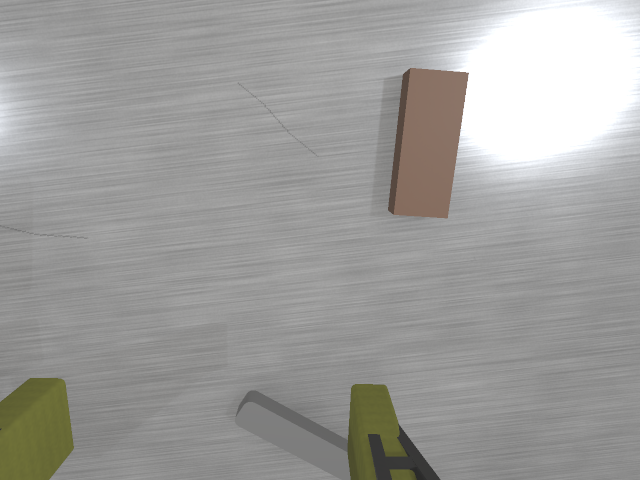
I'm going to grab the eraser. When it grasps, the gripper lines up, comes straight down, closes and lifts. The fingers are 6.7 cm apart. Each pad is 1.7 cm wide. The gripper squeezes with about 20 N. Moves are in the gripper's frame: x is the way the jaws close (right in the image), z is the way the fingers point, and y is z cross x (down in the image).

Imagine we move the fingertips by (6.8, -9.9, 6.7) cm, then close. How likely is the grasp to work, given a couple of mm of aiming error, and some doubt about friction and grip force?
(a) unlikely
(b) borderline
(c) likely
b

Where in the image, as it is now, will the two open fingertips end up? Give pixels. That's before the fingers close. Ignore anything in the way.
(349, 51) and (534, 59)
